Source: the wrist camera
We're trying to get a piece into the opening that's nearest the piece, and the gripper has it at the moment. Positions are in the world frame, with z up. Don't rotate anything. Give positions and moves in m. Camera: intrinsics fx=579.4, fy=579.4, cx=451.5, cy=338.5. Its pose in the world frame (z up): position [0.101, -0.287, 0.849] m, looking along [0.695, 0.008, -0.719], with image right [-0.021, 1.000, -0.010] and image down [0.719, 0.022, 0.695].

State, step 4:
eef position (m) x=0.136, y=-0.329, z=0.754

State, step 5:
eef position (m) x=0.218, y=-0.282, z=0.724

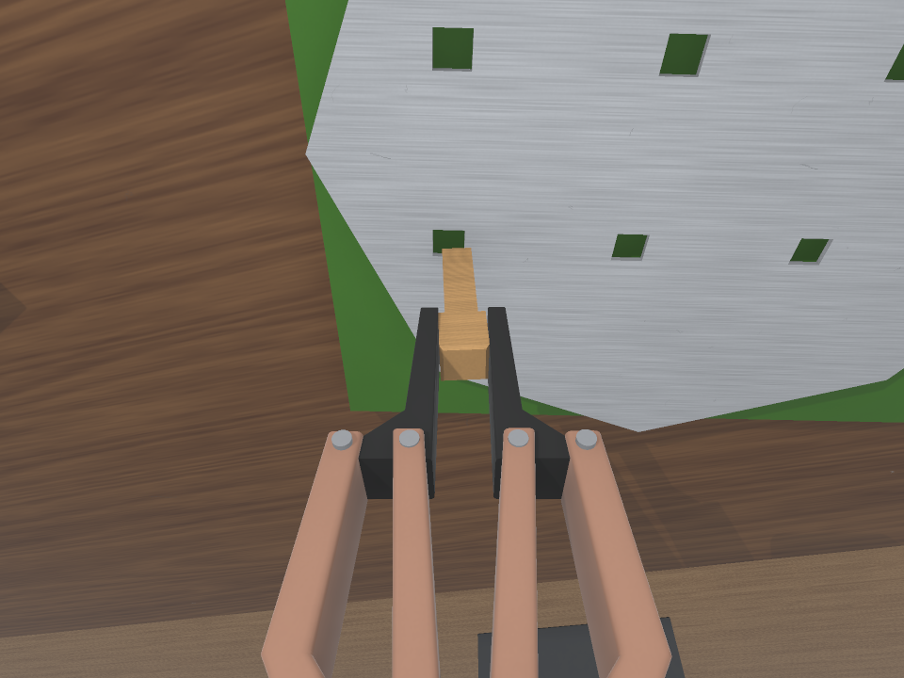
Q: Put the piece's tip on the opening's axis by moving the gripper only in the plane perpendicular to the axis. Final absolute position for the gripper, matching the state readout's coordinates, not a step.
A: x=0.214, y=-0.285, z=0.724
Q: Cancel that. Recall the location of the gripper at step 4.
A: x=0.136, y=-0.329, z=0.754
